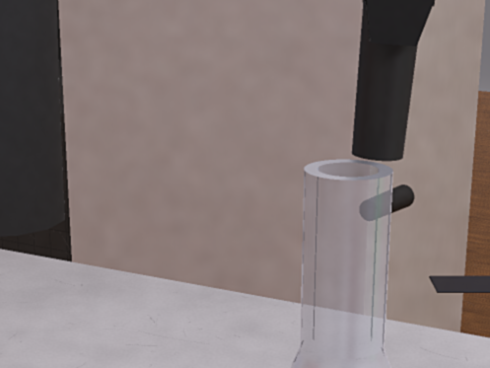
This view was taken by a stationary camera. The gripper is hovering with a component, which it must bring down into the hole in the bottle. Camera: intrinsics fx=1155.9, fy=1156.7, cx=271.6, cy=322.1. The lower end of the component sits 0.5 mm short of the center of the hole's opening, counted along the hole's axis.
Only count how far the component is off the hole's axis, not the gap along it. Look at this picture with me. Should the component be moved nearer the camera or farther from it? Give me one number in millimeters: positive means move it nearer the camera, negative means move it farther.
+11.8 mm
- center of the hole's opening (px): (348, 169)
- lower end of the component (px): (377, 155)
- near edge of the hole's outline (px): (347, 176)
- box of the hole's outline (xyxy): [317, 162, 379, 176]
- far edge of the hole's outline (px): (349, 162)
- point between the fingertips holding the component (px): (390, 38)
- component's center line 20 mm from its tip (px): (387, 58)
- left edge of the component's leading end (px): (351, 152)
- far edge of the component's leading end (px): (377, 149)
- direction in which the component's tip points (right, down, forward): [-0.07, 0.93, 0.35]
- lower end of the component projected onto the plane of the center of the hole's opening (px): (377, 157)
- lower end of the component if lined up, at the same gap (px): (348, 167)
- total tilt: 3 deg
